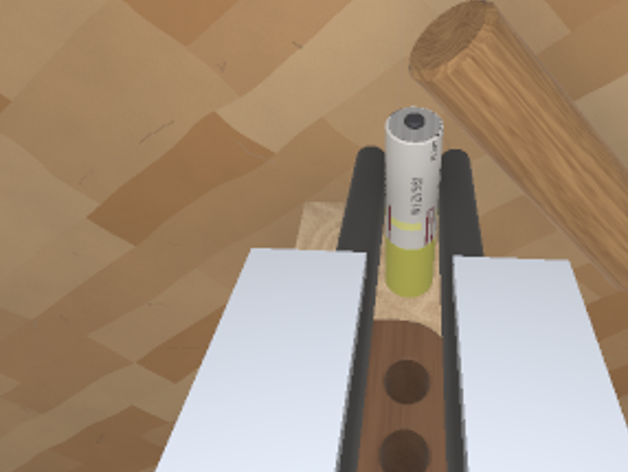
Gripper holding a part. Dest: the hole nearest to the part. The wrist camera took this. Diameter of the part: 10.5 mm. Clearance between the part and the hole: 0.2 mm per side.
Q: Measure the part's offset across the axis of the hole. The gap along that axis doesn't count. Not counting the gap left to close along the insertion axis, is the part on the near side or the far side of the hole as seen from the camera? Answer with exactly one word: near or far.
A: far
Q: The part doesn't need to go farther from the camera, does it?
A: No, it doesn't.
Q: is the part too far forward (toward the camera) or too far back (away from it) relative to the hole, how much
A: too far back, 5 mm
